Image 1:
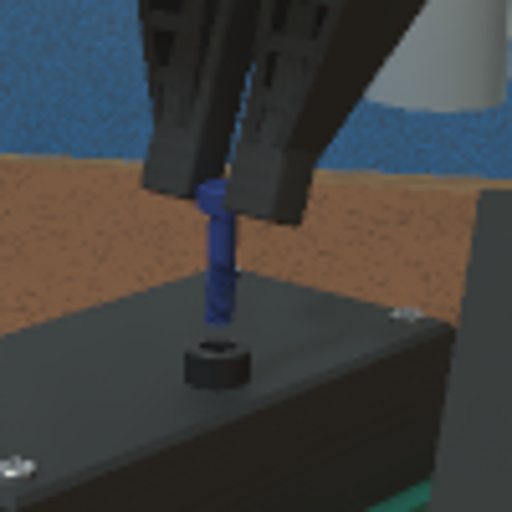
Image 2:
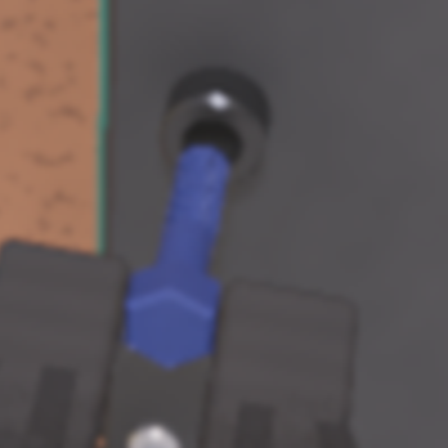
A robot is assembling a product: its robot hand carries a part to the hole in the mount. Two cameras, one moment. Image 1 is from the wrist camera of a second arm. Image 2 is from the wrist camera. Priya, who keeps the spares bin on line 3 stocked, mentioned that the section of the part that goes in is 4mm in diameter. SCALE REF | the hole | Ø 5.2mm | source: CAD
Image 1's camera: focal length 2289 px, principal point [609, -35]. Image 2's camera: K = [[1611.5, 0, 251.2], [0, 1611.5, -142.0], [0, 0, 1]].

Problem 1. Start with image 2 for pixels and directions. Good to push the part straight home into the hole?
Yes. It's lined up and straight, so push it straight in.
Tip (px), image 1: [219, 322]
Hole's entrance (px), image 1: [218, 346]
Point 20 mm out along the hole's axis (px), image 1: [224, 202]
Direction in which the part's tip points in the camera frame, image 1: [-0.07, 0.99, 0.15]
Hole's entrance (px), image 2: [211, 144]
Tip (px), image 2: [203, 166]
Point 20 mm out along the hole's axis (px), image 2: [177, 311]
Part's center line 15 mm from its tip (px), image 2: [176, 292]
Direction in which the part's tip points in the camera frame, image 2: [0.10, -0.43, 0.90]
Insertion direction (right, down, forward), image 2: [0.10, -0.43, 0.90]
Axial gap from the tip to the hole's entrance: 4 mm
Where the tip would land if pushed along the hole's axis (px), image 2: [208, 140]
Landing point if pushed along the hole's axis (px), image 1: [218, 347]
